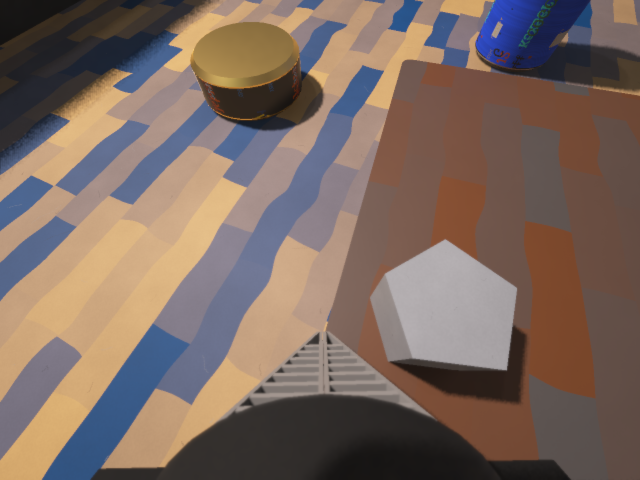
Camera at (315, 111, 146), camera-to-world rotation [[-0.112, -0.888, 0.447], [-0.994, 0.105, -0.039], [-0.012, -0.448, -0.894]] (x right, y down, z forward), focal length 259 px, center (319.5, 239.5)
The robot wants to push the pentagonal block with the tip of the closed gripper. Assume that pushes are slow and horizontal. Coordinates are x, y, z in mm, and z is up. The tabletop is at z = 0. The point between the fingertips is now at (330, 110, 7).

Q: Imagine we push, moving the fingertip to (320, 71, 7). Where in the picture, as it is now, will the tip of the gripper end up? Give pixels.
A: (401, 348)

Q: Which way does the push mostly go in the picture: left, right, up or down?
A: right

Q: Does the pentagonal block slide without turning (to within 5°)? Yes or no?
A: No

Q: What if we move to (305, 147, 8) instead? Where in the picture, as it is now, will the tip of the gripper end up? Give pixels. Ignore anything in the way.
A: (247, 405)

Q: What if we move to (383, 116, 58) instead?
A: (293, 192)
